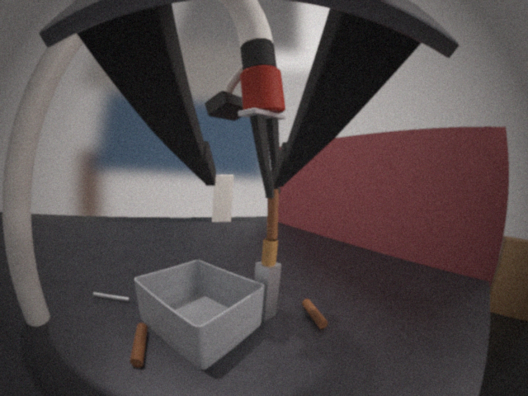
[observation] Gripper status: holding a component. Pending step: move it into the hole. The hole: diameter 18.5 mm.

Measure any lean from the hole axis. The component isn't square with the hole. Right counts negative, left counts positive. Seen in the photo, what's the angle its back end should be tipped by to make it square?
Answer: -3°
